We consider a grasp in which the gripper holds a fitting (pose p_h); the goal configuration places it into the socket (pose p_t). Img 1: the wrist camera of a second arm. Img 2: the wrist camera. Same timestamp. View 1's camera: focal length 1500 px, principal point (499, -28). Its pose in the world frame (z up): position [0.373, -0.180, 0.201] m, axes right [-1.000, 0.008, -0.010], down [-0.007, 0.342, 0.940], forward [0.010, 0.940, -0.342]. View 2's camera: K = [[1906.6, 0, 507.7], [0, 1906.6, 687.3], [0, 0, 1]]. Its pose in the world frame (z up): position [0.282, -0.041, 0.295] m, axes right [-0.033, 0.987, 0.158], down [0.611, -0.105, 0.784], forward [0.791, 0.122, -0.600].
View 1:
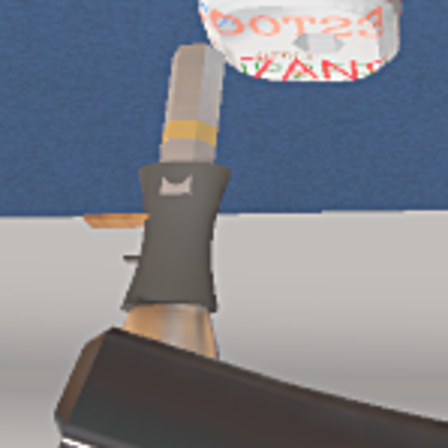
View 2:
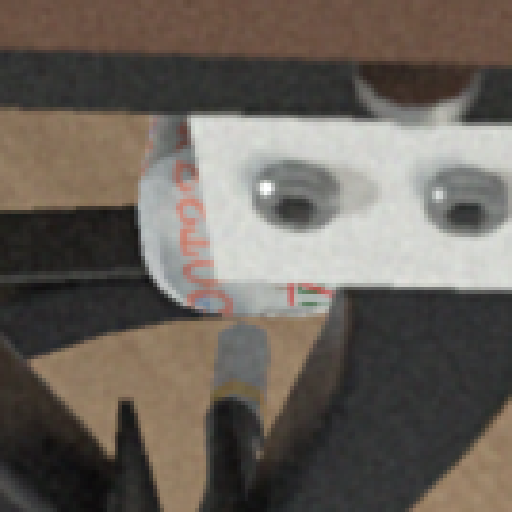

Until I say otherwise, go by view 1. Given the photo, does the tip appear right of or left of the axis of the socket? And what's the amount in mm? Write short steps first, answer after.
Tip at (199, 54), socket at (318, 43)
Gap along the axis ≈ 1.6 mm
Pushed straight in, it lands at (201, 39)
Its miss has a component of 117.5 px left
Scale that way ≈ 10.27 px/mm
Offset = 117.5 / 10.27 = 11.4 mm
Final answer: Left, 11.4 mm
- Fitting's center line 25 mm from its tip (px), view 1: (169, 305)
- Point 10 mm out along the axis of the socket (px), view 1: (311, 137)
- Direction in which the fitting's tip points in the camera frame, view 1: [0.01, -0.88, 0.48]
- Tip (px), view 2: (245, 340)
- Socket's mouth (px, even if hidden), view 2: (245, 231)
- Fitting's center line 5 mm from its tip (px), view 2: (241, 377)
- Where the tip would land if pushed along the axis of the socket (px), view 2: (246, 329)
